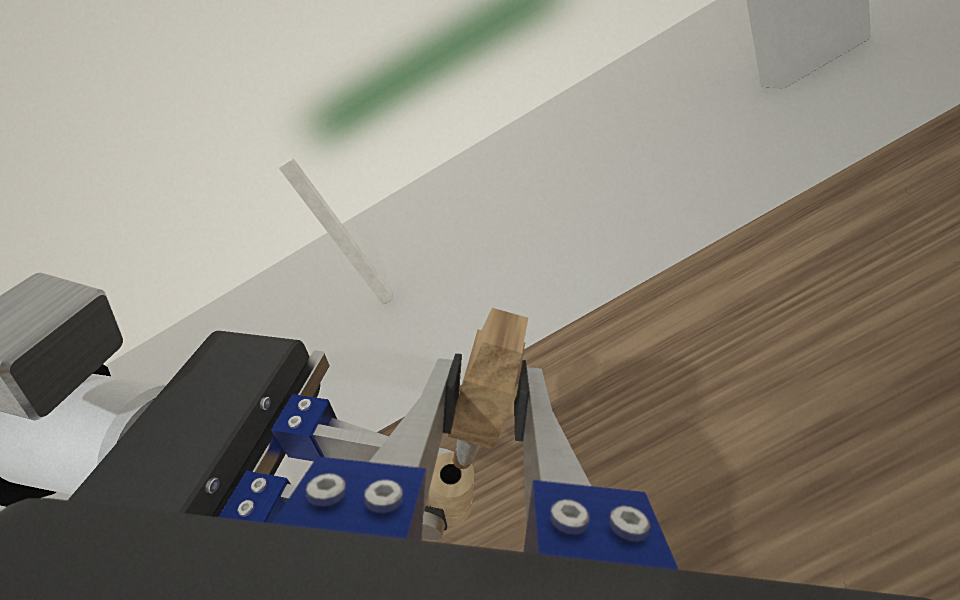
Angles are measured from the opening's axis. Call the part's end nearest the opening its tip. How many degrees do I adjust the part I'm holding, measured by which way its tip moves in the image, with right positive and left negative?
8°
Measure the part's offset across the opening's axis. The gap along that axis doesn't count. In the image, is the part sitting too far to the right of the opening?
Yes
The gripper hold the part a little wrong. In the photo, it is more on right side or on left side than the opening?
Right side
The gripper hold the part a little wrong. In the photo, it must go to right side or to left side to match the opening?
Left side
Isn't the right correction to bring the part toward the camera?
Yes
